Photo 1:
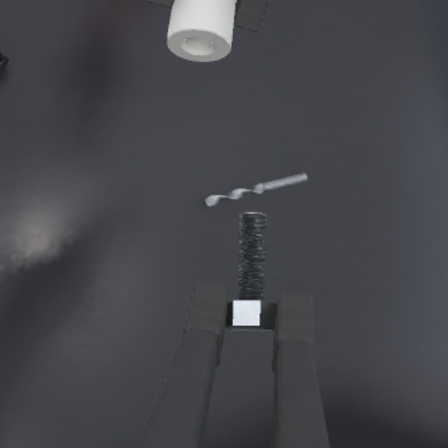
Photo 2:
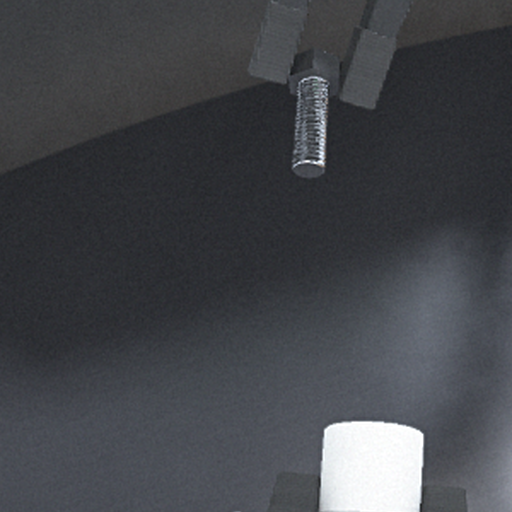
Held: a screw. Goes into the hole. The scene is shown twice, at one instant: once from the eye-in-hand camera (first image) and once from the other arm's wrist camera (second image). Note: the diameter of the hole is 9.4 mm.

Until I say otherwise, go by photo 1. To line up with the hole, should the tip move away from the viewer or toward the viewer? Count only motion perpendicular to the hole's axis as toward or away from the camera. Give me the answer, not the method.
Away
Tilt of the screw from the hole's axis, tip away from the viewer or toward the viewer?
Away
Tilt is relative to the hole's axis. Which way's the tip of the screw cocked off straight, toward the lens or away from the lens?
Away
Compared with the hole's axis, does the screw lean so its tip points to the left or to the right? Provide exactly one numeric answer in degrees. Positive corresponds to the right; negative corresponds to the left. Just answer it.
-3
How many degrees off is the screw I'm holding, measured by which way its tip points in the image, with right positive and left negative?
-3°
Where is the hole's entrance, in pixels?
(198, 46)
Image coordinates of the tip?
(252, 215)
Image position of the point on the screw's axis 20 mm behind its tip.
(251, 284)
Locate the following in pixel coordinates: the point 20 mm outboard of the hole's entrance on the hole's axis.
(191, 99)
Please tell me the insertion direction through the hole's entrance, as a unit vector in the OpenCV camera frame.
[0.07, -0.96, 0.27]
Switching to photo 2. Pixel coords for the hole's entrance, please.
(373, 432)
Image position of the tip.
(308, 170)
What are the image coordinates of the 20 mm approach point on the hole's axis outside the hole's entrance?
(378, 347)
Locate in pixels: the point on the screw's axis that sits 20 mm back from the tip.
(312, 102)
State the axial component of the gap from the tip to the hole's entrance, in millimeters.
58
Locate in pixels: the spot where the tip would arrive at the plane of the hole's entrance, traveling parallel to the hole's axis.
(284, 412)
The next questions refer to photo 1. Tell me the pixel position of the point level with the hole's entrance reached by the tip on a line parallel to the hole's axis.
(265, 40)
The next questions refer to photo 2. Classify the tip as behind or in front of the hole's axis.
In front
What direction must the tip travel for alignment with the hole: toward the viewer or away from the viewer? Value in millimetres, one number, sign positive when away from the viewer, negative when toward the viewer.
13
